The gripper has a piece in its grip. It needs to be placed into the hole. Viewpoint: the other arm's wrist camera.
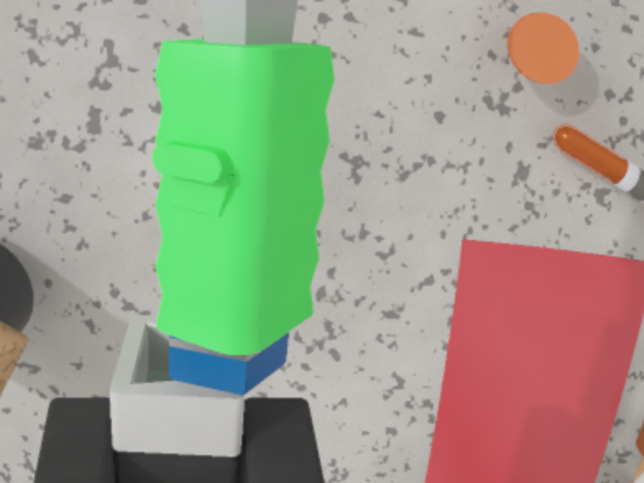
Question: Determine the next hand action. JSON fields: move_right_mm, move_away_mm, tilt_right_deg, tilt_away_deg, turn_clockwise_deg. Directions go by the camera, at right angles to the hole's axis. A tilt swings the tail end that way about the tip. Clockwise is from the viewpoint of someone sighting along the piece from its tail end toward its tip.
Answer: {"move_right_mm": -6.2, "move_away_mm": 5.1, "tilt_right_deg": 0, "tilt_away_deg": 0, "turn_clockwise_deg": -33}
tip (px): [234, 369]
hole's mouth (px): [182, 352]
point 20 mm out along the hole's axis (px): [184, 192]
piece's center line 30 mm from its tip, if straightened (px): [247, 104]
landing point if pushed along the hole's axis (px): [234, 374]
